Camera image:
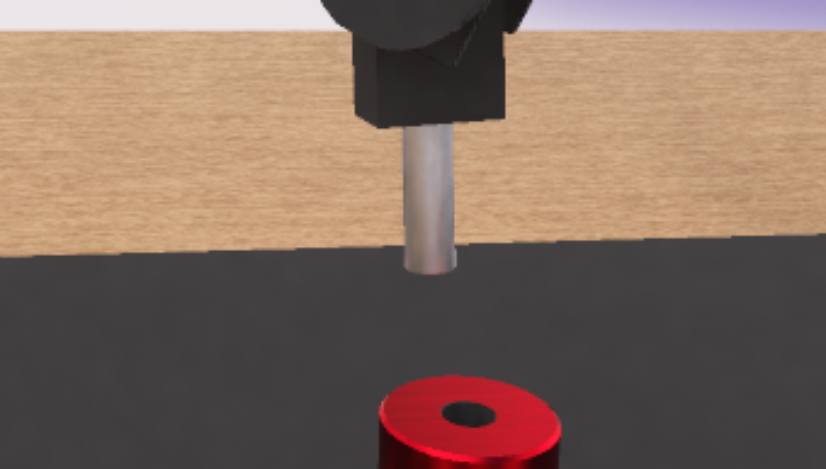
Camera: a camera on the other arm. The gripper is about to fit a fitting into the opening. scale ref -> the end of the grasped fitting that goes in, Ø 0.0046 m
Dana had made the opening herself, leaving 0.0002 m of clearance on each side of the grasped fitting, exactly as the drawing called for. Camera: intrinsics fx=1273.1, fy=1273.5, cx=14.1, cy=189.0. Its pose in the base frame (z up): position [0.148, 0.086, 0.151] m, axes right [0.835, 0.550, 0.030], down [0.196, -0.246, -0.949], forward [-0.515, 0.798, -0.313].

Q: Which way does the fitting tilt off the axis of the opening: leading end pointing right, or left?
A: Right
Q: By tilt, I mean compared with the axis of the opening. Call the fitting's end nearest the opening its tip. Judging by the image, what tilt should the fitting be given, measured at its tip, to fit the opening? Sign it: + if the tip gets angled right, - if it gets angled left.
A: -3.1°
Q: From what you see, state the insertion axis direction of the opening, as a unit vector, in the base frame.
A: [0.08, 0.07, -0.99]
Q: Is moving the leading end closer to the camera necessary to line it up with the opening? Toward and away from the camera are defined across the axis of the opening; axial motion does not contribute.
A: Yes
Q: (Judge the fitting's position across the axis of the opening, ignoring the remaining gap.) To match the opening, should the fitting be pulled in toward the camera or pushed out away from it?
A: Pulled in
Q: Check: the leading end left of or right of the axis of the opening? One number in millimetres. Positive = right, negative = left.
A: -4.1
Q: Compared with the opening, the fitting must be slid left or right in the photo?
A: Right
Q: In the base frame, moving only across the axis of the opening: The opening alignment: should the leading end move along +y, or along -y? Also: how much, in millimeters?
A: -y, 1.9 mm
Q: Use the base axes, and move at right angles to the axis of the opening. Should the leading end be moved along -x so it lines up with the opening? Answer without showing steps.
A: No
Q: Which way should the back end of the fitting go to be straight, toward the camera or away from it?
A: Toward the camera, by 7.1°.
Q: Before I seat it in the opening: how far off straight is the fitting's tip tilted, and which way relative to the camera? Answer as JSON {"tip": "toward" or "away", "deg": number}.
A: {"tip": "toward", "deg": 7.1}
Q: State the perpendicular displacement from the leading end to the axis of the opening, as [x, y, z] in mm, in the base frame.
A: [4.7, -1.9, 0.2]
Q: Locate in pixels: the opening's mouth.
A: [468, 414]
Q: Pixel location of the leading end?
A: [429, 268]
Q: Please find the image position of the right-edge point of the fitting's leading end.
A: [455, 268]
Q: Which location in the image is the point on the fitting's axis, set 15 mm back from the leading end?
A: [426, 114]
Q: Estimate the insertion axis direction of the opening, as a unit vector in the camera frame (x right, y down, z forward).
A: [0.07, 0.94, 0.32]
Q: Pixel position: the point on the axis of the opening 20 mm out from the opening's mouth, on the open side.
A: [477, 221]
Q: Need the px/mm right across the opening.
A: 11.0
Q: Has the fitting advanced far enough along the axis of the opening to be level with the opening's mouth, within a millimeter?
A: No
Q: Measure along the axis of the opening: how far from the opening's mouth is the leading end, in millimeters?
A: 13.8 mm
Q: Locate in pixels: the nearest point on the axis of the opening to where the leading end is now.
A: [474, 283]
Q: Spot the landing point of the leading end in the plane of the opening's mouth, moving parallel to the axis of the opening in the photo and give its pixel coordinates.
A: [425, 395]
